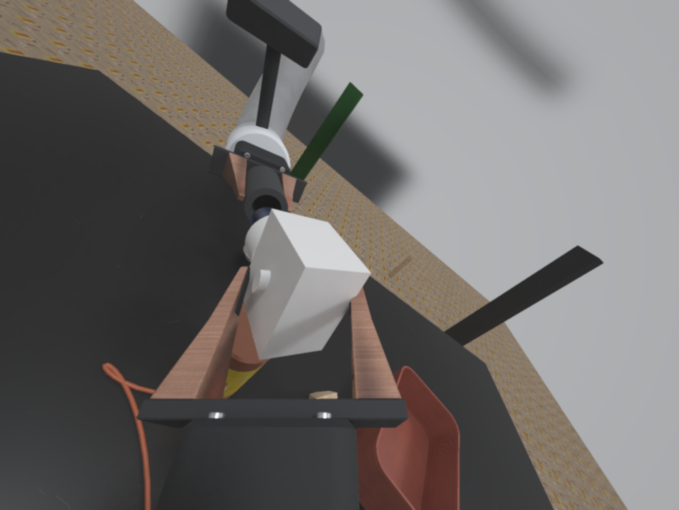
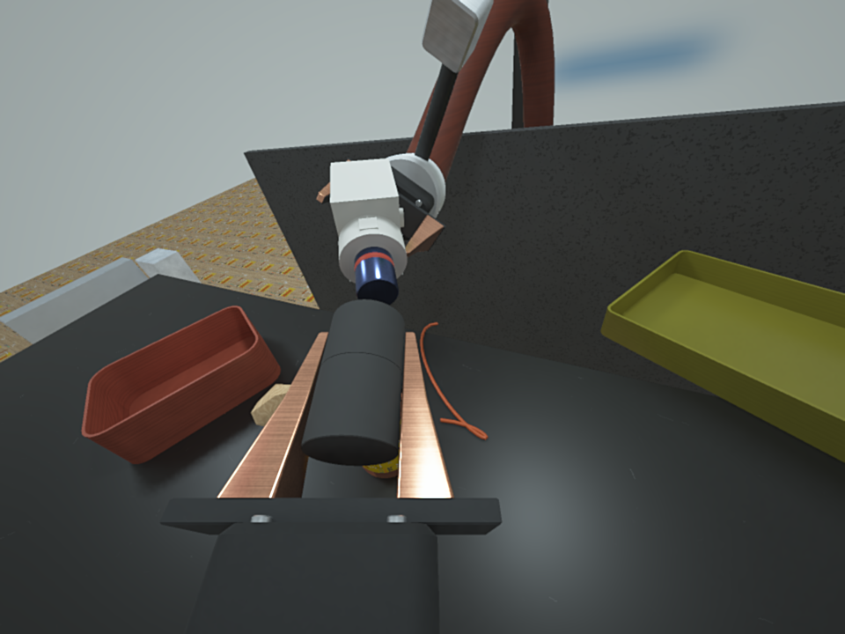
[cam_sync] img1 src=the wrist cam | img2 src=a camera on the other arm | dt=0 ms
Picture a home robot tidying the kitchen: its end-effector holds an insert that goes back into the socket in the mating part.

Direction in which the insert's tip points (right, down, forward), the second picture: [0.18, 0.75, -0.63]
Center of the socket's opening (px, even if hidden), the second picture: [369, 324]
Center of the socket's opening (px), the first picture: [266, 208]
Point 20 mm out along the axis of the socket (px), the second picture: [373, 292]

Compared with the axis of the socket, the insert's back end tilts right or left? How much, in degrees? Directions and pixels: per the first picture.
10 degrees right

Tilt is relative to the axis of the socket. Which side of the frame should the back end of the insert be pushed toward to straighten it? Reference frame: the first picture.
Left
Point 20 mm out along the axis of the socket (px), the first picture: [269, 220]
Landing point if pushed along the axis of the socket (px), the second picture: [374, 325]
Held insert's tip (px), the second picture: [378, 294]
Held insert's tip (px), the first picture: [265, 220]

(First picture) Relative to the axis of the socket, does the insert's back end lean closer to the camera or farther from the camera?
Farther

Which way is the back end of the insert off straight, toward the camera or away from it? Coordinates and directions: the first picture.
Away from the camera, by 4°.
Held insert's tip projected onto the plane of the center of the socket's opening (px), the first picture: [263, 208]

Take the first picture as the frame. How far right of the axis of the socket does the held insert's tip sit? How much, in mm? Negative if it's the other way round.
-2
